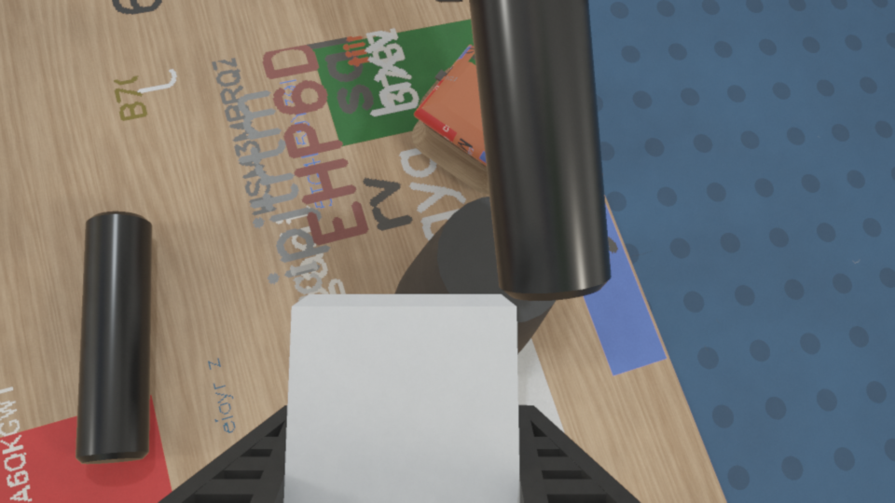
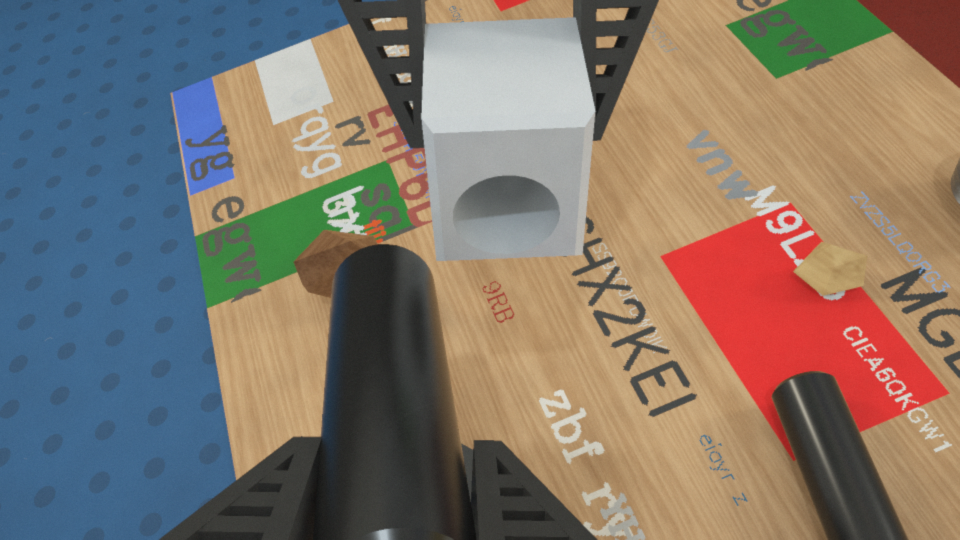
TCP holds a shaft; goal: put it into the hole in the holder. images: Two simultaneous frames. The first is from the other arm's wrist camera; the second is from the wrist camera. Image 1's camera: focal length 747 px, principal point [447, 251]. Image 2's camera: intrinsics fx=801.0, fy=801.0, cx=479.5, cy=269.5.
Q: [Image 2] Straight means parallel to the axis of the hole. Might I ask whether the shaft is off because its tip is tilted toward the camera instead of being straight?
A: No
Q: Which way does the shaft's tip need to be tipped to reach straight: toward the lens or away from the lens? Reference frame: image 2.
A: Toward the lens, by 20°.
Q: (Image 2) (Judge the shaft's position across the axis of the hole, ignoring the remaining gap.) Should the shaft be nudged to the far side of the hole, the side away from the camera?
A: No
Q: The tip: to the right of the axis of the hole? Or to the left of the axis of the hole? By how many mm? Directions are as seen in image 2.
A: left, 27.5 mm
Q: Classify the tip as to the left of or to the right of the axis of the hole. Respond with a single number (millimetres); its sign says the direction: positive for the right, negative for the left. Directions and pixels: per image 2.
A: -27.5
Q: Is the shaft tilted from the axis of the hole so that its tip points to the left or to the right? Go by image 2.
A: left
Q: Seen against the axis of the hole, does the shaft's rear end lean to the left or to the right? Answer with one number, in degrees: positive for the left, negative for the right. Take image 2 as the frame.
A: -5
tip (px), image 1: [555, 289]
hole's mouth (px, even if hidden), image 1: [415, 310]
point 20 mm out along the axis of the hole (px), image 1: [416, 208]
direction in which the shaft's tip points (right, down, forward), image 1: [0.11, 0.98, 0.15]
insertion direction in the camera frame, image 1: [0.00, 0.98, -0.19]
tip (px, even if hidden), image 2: [383, 286]
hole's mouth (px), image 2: [506, 216]
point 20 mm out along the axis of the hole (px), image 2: [511, 283]
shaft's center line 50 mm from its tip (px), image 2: [389, 421]
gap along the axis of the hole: 6.0 mm
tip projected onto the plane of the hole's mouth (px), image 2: [385, 266]
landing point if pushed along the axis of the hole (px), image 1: [556, 318]
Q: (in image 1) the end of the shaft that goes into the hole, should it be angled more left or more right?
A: left
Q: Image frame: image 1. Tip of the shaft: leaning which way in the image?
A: Right
